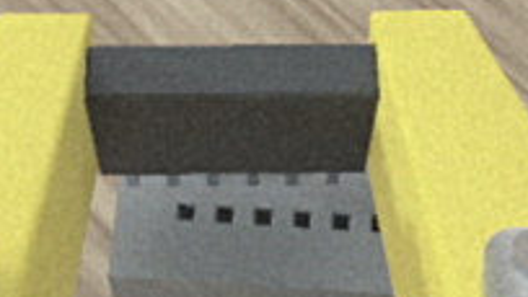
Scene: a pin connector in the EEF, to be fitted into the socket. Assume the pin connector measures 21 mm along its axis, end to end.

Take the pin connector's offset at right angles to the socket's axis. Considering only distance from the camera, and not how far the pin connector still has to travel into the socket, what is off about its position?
It is too far from the camera
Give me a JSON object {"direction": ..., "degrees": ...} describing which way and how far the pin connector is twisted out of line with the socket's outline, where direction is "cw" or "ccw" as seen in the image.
{"direction": "ccw", "degrees": 4}
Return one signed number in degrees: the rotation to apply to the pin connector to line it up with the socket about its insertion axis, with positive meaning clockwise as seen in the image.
4
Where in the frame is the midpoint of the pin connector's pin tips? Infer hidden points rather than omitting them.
(232, 180)
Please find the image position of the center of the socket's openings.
(283, 217)
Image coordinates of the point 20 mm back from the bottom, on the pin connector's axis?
(231, 76)
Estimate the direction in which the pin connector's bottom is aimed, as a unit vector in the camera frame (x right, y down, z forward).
[0.00, 0.53, 0.85]
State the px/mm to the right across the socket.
11.1
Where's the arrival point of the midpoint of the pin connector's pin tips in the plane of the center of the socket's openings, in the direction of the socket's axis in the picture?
(233, 197)
